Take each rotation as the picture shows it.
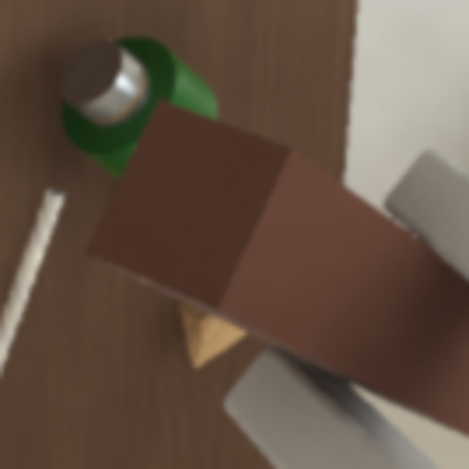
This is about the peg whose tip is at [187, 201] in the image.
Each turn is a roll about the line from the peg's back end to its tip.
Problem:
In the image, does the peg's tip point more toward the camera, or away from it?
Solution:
Toward
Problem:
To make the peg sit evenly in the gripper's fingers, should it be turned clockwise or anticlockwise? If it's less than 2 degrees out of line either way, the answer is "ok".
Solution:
Clockwise
